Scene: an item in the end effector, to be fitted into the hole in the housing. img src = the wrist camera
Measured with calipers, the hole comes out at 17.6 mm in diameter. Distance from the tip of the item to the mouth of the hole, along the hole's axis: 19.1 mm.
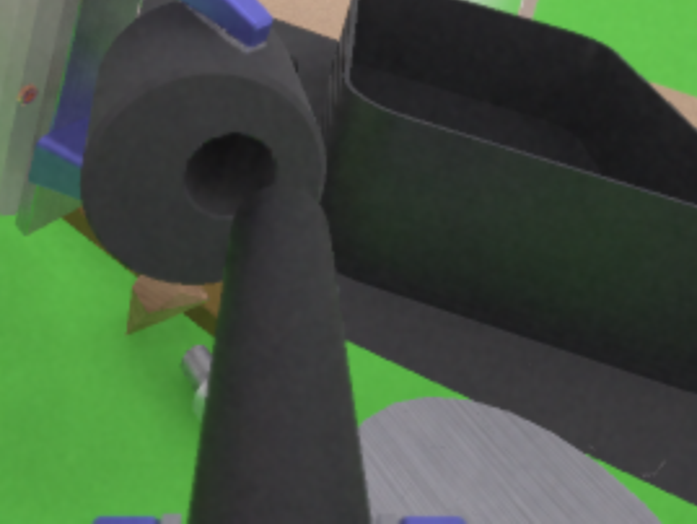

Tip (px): (279, 234)
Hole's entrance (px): (231, 176)
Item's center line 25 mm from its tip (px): (279, 319)
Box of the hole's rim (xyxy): [185, 135, 275, 216]
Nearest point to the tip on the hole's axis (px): (242, 242)
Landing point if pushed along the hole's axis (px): (263, 170)
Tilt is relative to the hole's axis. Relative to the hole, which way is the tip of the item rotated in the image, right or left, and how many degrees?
Right, 6.8 degrees
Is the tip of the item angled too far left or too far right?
Too far right
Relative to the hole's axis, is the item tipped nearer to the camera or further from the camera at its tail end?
Nearer
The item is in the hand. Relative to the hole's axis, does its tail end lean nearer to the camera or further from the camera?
Nearer
